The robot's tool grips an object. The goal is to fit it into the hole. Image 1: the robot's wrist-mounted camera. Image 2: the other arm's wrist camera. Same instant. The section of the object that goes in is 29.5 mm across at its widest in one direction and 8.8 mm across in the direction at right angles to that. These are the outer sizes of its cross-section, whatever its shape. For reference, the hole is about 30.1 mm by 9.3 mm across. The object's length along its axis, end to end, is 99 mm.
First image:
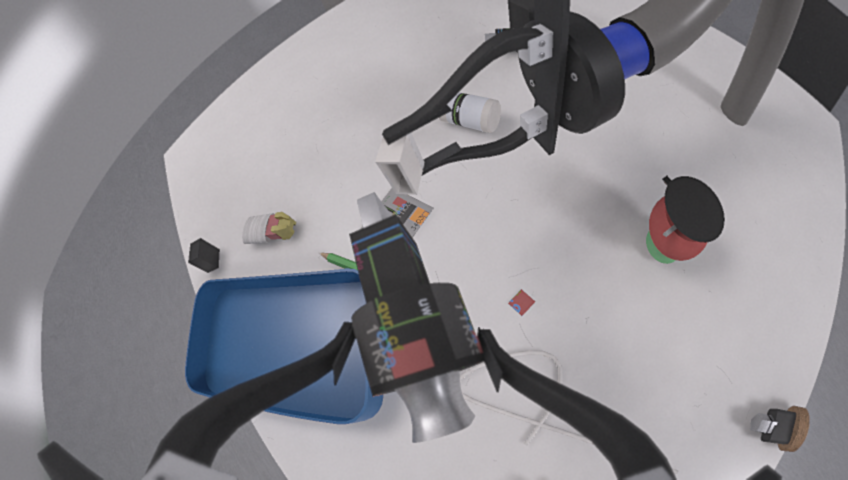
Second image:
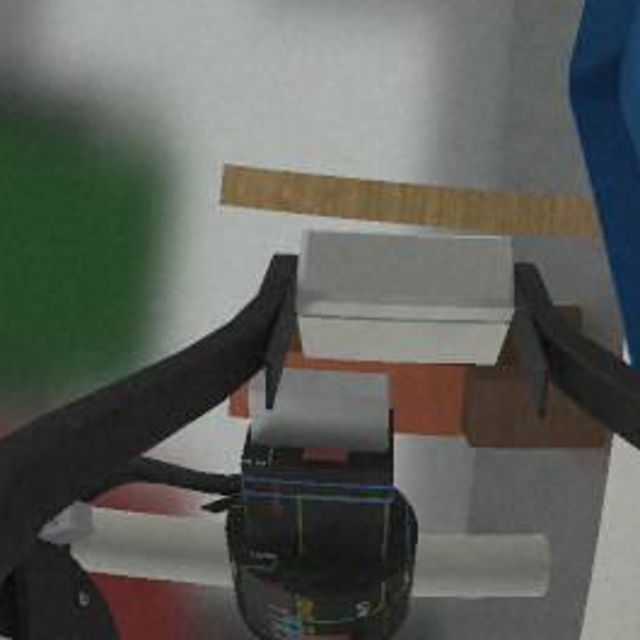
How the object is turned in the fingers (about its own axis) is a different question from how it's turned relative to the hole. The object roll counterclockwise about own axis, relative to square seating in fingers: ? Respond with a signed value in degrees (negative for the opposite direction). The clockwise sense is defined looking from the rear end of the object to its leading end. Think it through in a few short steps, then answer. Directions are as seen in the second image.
Across its leading end, its midline runs from [253, 377] to [386, 385]
Square in the fingers, that would run from [254, 390] to [383, 373]
So it's rolled about 18° counterclockwise
Final answer: 18
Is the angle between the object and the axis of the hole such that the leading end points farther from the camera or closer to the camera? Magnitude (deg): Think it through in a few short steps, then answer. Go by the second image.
Leading end at [319, 382]
50 mm back along its center line: [321, 529]
If it were straight, that would be at [330, 447]
The difference has a component of 87.5 px closer to the camera
At about 3.61 px/mm, that's 87.5 / 3.61 = 24.2 mm
Its rear end leans asin(24.2 / 50) = 29° that way, so its leading end points farther from the camera
Final answer: Farther, 29 deg
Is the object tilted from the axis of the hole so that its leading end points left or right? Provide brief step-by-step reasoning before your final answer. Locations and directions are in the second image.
Leading end at [319, 382]
50 mm back along its center line: [321, 529]
If it were straight, that would be at [330, 447]
The difference has a component of 9.0 px left
At about 3.9 px/mm, that's 9.0 / 3.9 = 2.3 mm
Its rear end leans asin(2.3 / 50) = 3° that way, so its leading end points right
Final answer: Right
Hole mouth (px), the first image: [397, 179]
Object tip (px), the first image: [377, 210]
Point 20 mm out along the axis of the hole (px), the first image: [389, 212]
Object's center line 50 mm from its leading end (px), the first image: [407, 310]
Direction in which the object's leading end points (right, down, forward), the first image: [-0.30, -0.85, 0.43]
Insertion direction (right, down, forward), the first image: [0.18, -0.93, 0.32]
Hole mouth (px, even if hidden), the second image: [400, 329]
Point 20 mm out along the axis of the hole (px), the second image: [397, 369]
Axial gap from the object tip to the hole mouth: 26.5 mm
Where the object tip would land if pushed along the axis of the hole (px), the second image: [312, 330]
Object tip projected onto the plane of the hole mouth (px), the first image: [389, 162]
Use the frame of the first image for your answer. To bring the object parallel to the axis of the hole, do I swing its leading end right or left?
Right
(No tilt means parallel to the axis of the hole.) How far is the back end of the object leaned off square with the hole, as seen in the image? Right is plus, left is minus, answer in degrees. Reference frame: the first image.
26°
